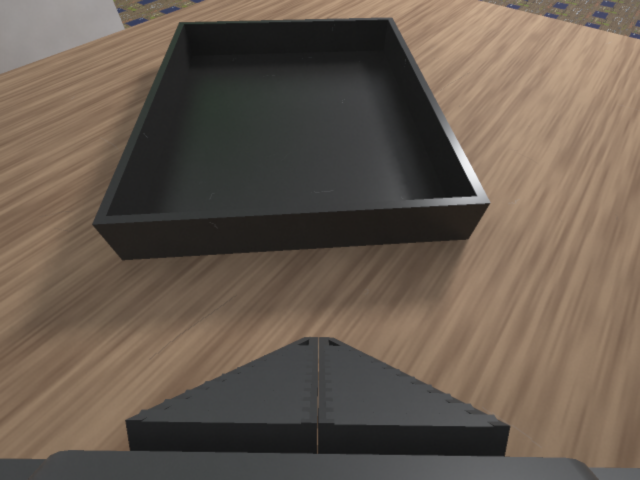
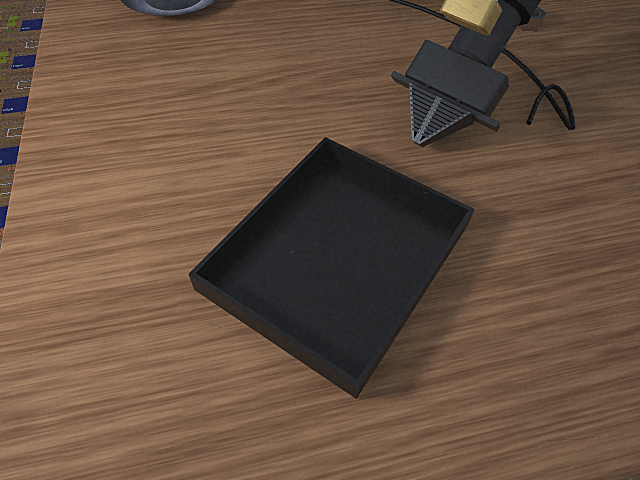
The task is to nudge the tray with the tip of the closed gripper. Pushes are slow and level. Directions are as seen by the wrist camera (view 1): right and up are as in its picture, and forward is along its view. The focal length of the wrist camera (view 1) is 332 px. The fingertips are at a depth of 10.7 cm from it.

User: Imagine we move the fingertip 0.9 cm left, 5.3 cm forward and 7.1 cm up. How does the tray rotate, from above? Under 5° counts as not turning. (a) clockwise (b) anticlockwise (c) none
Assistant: c
